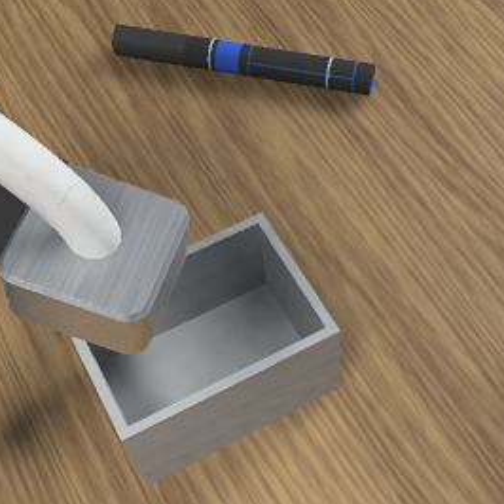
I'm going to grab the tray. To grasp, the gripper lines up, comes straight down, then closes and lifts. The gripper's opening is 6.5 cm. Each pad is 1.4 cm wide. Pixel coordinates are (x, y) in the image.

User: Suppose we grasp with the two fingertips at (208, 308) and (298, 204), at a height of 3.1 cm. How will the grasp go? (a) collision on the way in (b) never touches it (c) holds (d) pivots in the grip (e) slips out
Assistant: c
